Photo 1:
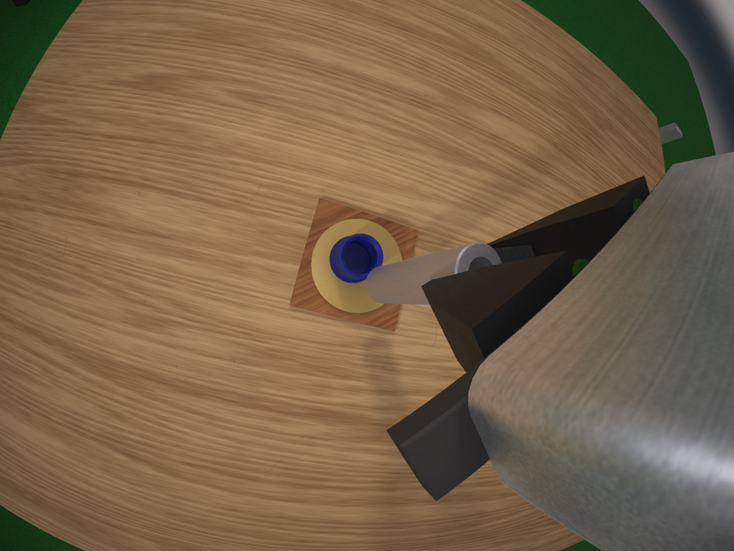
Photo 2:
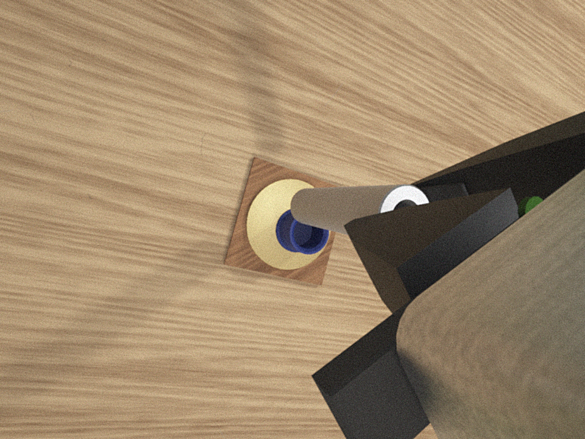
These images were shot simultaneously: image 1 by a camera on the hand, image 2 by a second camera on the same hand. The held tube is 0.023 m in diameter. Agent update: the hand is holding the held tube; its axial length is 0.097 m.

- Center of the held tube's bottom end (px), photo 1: (383, 284)
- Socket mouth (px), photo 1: (361, 256)
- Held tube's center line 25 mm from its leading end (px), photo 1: (399, 282)
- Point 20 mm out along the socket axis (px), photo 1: (370, 252)
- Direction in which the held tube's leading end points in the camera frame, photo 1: [-0.32, 0.06, 0.95]
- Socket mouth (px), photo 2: (309, 233)
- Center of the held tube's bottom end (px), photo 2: (307, 206)
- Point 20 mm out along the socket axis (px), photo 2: (322, 235)
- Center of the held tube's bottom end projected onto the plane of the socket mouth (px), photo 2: (297, 205)
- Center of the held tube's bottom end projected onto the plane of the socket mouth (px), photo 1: (375, 285)
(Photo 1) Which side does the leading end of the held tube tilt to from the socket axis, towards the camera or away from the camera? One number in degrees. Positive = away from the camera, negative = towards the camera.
-3
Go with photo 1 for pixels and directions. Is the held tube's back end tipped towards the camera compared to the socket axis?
No
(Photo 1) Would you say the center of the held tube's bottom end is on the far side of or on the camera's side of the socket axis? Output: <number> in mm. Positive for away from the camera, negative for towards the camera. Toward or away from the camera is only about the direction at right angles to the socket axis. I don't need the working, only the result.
5.6
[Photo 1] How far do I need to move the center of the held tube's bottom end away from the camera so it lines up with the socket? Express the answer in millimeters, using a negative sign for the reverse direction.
-5.6
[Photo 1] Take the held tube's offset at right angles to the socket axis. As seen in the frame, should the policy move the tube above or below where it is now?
Above
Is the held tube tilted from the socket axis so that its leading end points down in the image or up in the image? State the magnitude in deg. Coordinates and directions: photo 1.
1° down
